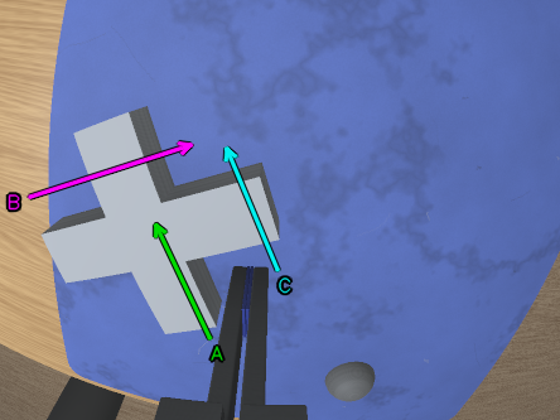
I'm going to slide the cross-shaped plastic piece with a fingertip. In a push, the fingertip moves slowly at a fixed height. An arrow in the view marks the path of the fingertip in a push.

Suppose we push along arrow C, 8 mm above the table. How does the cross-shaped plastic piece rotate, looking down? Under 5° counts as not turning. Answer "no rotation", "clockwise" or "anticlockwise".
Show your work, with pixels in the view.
The push goes from (277, 269) to (226, 148).
In the view, it goes mostly up.
The center of mass is at (152, 229).
The push's line passes right of the center of mass.
Pushing up, right of the center of mass, turns it counterclockwise.
Answer: anticlockwise
